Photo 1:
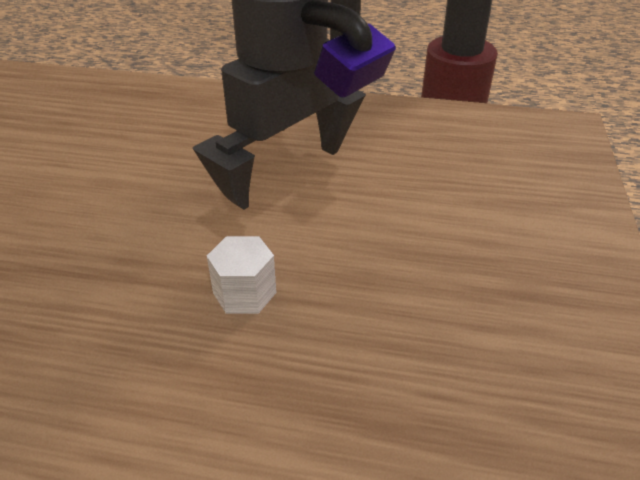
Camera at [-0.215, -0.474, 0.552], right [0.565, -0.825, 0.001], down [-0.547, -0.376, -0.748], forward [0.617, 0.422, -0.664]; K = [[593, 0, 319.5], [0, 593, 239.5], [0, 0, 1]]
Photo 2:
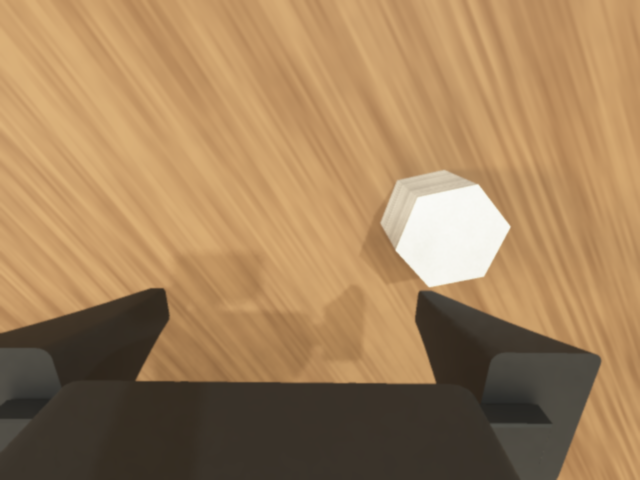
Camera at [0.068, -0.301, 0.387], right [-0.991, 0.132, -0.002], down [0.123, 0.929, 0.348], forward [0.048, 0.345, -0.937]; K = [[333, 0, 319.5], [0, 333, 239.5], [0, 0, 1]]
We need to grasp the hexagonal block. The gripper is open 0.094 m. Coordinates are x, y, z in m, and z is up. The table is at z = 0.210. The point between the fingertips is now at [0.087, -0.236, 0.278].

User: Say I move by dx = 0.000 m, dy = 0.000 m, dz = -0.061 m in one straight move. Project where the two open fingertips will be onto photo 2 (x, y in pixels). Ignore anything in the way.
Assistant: [215, 244] and [386, 246]

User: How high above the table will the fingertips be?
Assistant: 0.006 m

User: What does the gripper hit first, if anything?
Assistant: The hexagonal block
